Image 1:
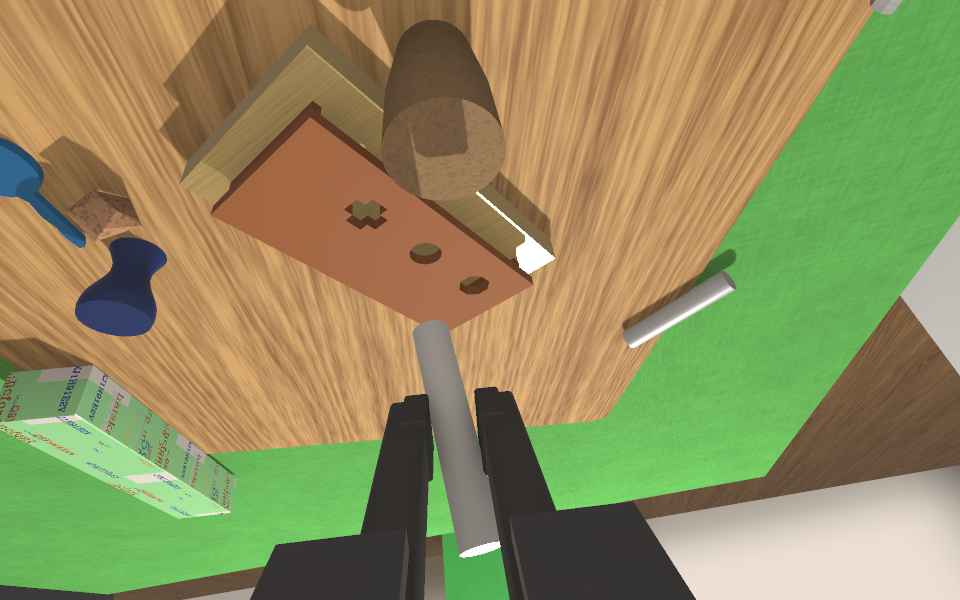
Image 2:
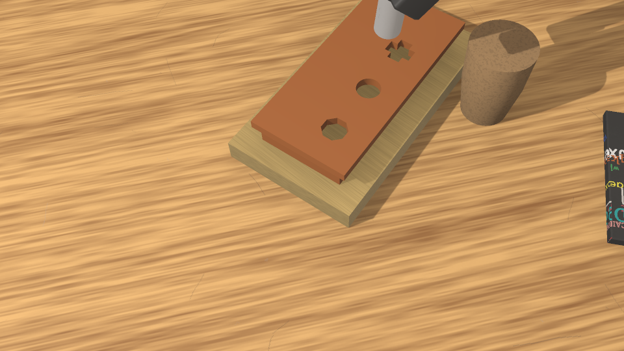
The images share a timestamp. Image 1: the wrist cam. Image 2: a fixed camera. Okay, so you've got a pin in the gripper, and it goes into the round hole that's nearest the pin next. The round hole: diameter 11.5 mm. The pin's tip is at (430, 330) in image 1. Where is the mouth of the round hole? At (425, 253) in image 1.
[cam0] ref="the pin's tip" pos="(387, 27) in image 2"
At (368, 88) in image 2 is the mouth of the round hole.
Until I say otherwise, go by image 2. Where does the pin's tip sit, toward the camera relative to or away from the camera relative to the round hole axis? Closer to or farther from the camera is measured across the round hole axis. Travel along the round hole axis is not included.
Away
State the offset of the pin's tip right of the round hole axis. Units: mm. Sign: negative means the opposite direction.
+5.7
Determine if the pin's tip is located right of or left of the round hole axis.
Right
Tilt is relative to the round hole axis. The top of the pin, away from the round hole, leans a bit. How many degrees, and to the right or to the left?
3° to the right
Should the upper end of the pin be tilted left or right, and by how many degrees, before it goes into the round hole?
Left, 3 degrees
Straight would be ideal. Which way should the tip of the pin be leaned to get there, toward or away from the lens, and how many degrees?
Toward the lens, 7°
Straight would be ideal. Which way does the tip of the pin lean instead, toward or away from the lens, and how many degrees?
Away from the lens, 7°
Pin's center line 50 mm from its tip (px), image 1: (469, 494)
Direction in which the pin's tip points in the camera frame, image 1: [-0.25, -0.78, 0.57]
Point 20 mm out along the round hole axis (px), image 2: (370, 58)
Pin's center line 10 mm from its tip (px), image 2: (390, 12)
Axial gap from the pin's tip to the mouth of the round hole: 36.7 mm
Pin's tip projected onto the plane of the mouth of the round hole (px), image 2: (381, 85)
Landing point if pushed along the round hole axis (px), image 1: (424, 242)
